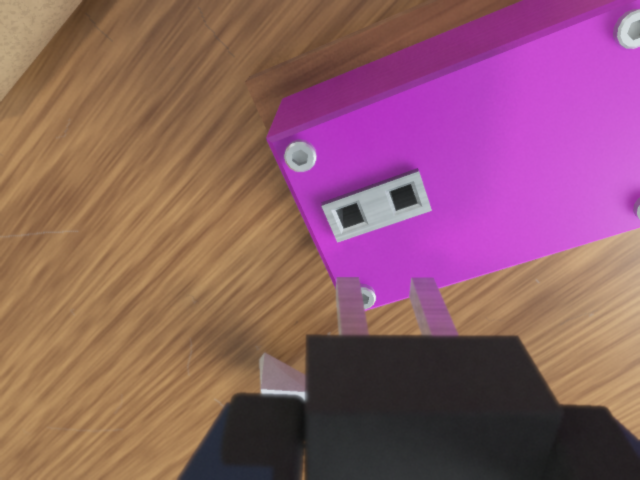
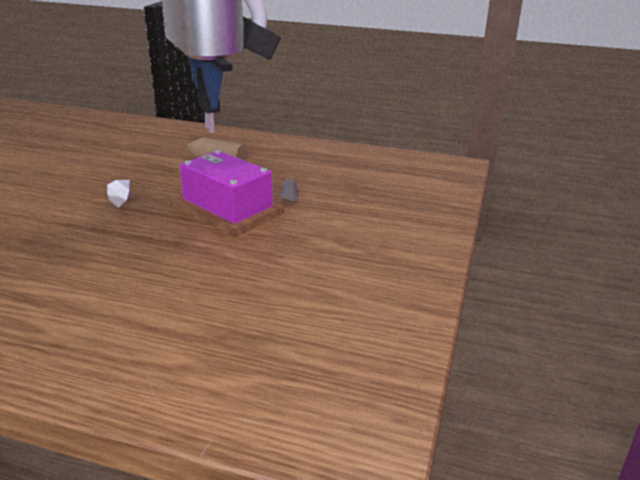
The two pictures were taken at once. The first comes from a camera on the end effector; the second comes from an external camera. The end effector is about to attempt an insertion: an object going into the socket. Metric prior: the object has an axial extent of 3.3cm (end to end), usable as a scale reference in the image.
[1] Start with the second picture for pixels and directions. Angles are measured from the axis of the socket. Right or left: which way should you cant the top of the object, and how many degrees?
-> Left, 3 degrees
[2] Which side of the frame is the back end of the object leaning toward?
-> Right
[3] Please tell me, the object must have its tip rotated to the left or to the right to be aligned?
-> To the right.
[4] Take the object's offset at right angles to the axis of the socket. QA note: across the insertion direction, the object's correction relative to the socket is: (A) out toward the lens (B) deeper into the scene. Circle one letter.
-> A
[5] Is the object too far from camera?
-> Yes
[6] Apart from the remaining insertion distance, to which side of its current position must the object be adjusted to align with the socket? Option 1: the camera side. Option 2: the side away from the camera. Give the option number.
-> 1
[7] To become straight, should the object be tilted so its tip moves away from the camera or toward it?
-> It should be tilted so its tip moves toward the camera.
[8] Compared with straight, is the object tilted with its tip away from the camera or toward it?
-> It's tilted with its tip away from the camera.
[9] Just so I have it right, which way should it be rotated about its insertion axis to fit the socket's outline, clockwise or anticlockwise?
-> Anticlockwise
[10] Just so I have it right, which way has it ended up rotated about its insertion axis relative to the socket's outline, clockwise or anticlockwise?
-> Clockwise
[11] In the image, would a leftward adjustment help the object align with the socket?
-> No
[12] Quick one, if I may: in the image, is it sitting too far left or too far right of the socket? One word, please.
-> left
